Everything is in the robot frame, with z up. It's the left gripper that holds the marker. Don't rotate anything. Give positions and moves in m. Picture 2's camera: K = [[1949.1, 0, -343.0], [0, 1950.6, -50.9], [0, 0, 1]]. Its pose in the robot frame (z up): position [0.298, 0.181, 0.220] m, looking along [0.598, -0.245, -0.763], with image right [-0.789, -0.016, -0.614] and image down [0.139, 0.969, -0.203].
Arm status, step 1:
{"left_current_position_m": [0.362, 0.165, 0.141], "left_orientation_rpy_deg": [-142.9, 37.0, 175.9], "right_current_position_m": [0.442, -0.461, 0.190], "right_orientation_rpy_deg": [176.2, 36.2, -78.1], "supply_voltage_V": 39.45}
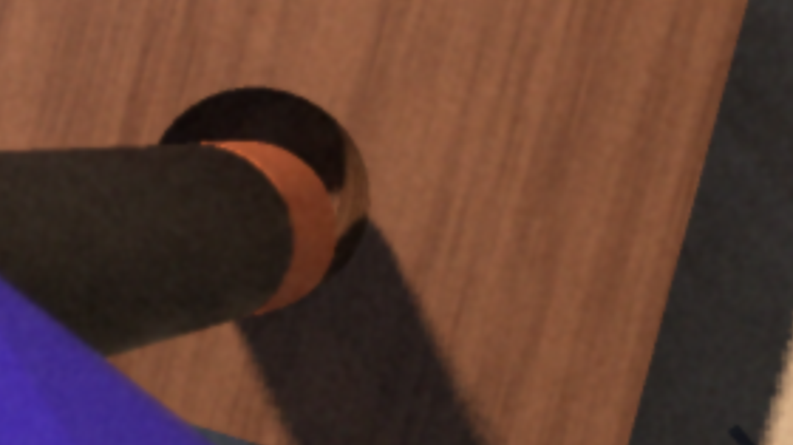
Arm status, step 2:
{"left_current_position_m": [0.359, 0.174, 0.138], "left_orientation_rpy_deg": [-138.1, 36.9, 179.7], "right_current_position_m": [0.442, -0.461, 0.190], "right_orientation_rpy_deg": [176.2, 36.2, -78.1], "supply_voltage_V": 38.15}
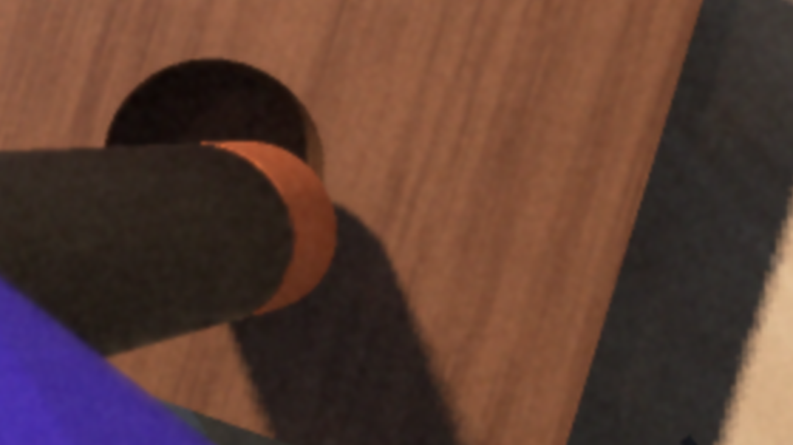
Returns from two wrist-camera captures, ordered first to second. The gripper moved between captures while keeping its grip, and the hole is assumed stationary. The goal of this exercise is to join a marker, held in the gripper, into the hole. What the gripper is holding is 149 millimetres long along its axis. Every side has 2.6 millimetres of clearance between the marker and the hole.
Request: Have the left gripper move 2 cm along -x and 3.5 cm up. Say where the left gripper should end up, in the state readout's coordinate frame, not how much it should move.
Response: [0.339, 0.174, 0.173]
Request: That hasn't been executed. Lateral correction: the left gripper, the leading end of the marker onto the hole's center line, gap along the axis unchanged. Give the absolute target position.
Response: [0.361, 0.169, 0.140]
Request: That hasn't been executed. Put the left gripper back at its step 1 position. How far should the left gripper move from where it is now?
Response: [0.003, -0.009, 0.003]
